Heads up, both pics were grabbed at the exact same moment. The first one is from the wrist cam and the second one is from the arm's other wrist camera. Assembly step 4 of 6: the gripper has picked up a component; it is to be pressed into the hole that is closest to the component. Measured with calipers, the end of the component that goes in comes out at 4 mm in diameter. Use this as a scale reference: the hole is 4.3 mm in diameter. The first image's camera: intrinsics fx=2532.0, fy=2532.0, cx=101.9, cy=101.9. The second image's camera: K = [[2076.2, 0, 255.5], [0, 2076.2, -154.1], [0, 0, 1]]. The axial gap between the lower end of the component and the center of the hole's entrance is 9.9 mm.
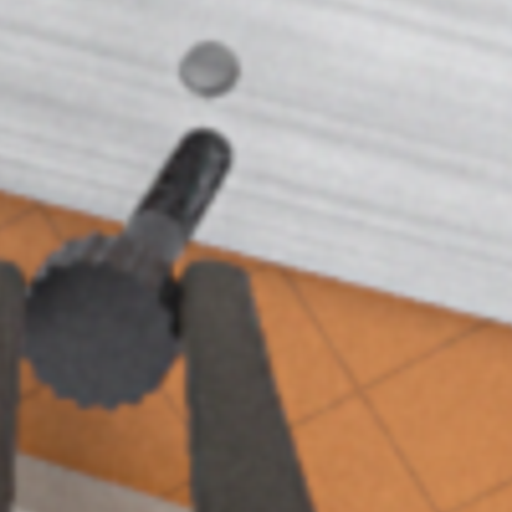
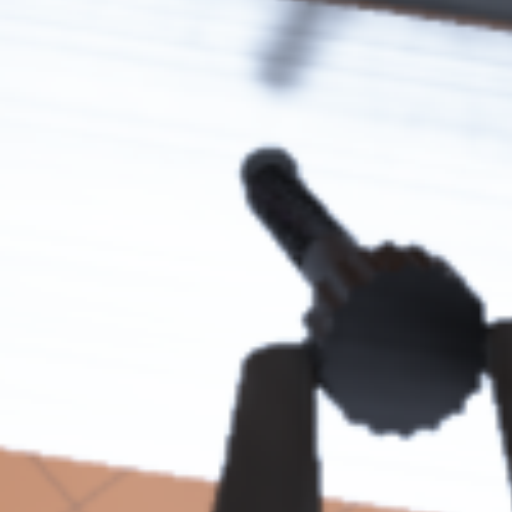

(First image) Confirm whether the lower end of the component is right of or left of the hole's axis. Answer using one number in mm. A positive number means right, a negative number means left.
-0.9
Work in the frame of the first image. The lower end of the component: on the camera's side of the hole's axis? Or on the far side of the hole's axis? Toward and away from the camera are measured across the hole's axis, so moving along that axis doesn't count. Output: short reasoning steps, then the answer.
The first image: leading end at (206, 153), hole at (209, 70)
The second image: leading end at (272, 191), hole at (269, 174)
Let g be the gap along the axis, d the offset away from the first image's camera, and s the offset to the right in the first image
s ≈ -0.9 mm
In the first image it looks 5.5 mm out along the axis: 0.34 g + 0.94 d + 0.01 s = 5.5
In the second image it looks 1.1 mm out along the axis: 0.34 g - 0.91 d + 0.25 s = 1.1
Solving: g = 10.0 mm, d = 2.3 mm
=> Far side
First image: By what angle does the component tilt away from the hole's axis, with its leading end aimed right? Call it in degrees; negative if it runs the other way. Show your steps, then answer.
Leading end at (206, 153)
20 mm back along its center line: (130, 276)
If it were straight, that would be at (218, 276)
The difference has a component of 88.3 px left
At about 16.84 px/mm, that's 88.3 / 16.84 = 5.2 mm
Its rear end leans asin(5.2 / 20) = 15° that way, so its leading end points right
=> 15
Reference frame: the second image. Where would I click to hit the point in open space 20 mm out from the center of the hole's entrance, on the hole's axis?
(265, 289)
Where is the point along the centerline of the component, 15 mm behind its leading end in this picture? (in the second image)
(337, 268)
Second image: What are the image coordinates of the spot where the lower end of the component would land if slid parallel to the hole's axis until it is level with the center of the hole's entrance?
(273, 140)
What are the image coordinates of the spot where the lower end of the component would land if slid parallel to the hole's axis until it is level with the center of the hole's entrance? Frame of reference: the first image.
(200, 102)
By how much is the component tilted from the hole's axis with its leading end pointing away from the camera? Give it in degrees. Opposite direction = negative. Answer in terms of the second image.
3
